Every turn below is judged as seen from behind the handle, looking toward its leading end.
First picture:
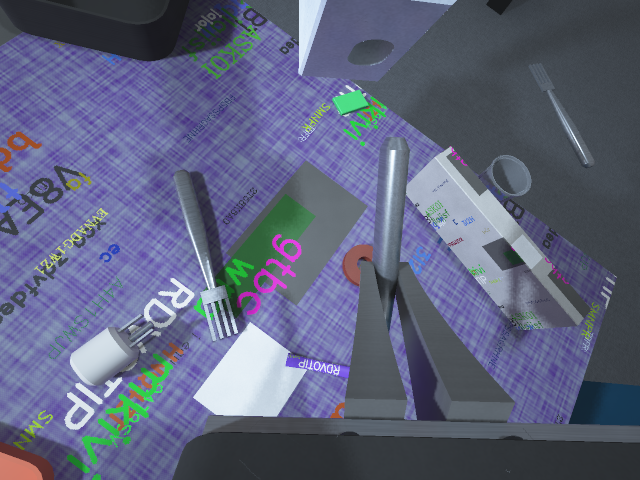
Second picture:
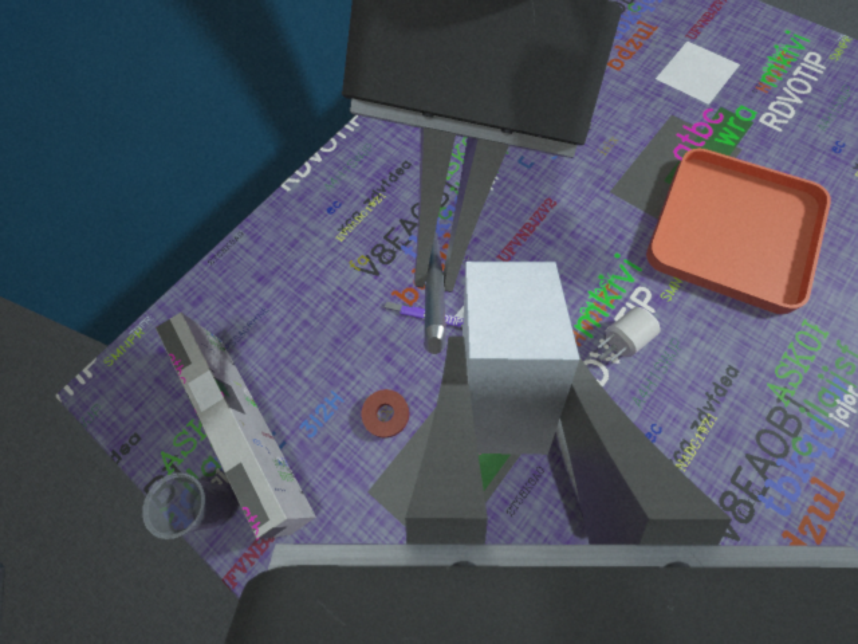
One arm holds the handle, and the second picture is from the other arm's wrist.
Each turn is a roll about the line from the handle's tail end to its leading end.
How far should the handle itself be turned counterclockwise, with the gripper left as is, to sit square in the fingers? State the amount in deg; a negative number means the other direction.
9

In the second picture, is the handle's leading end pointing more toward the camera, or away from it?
toward
